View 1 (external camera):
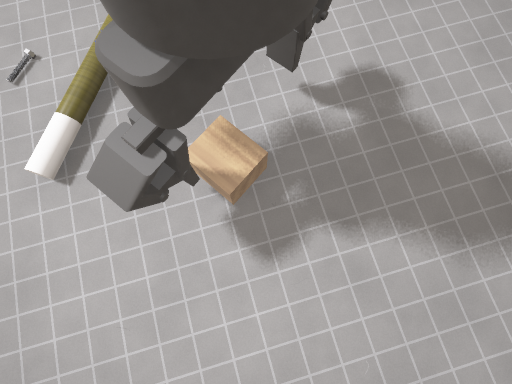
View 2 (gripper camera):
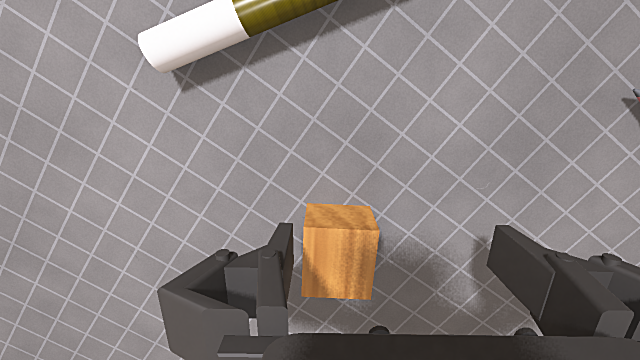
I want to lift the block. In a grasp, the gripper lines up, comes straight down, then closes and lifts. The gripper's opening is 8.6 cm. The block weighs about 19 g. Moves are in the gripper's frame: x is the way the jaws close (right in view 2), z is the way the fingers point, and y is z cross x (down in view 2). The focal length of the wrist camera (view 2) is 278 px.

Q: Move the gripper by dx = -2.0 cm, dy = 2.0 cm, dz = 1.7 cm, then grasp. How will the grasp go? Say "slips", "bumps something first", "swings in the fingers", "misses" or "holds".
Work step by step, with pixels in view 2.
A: Open fingertips: [259, 260] and [426, 262]
Their height above the table: 1.0 cm
Way in: clear.
The fingers overlap it by 1.6 cm from their tips.
Width at the pads: 3.2 cm
Once gripped, the pads press on it head-on.
Weight: about 19 g
Center of mass: [337, 249], 1.2 cm horizontally from the middle of where it's gripped
The pads can hold that.
Answer: holds
